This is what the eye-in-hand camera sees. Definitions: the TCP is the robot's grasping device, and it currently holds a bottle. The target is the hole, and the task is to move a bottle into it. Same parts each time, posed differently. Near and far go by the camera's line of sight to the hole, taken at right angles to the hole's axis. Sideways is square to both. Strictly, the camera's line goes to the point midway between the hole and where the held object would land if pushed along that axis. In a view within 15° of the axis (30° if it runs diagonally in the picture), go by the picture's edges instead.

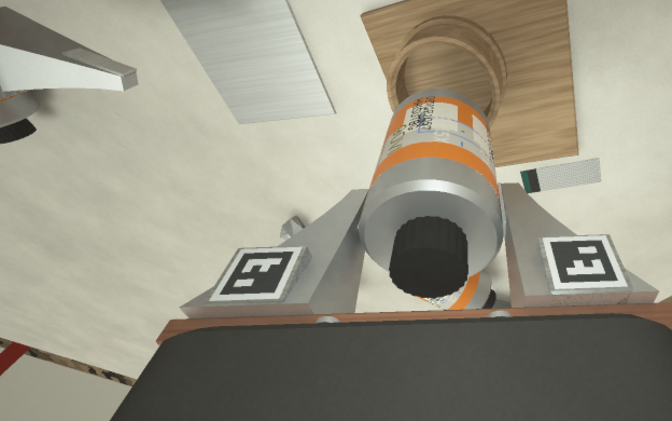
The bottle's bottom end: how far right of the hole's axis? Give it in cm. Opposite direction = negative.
+0.50

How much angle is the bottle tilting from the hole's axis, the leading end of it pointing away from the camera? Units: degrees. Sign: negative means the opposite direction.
+4.3
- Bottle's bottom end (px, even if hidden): [440, 135]
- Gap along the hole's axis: 2.36 cm

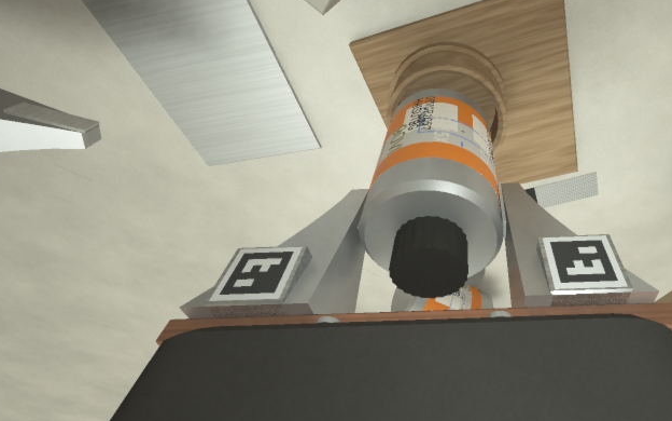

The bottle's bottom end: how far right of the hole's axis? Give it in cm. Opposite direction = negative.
-0.28

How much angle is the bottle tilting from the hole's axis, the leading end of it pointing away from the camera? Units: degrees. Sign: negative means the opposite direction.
0.0
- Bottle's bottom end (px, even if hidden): [440, 135]
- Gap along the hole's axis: 0.72 cm

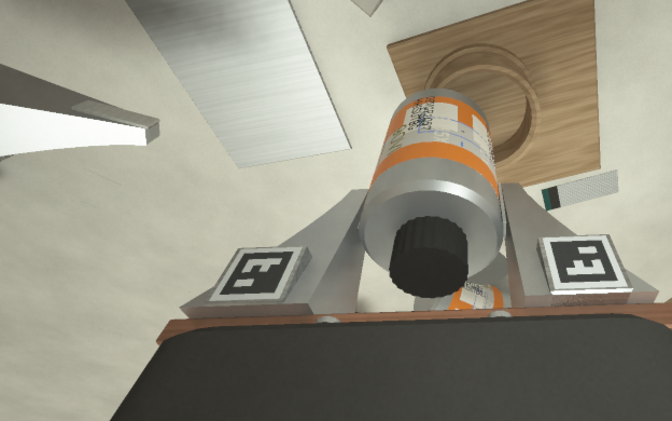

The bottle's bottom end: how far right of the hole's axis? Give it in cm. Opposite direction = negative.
-1.92

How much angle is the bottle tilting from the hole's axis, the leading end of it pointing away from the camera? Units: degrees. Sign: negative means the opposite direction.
-1.5
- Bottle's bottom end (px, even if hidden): [440, 135]
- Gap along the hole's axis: 1.27 cm

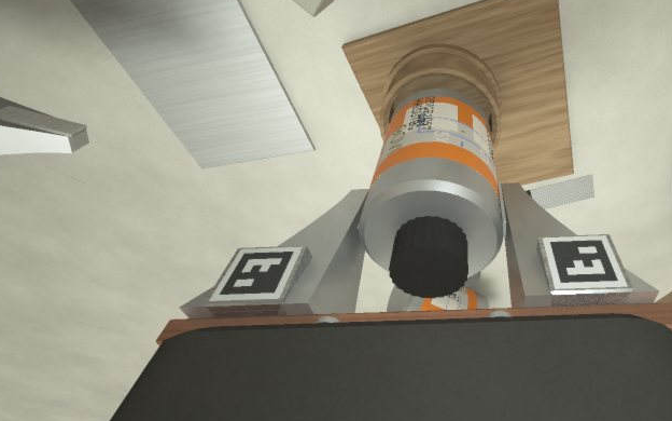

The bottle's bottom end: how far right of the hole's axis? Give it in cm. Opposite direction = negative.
0.00

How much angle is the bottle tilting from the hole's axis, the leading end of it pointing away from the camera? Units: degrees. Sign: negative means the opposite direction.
0.0
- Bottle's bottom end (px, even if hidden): [440, 135]
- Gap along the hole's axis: 0.52 cm
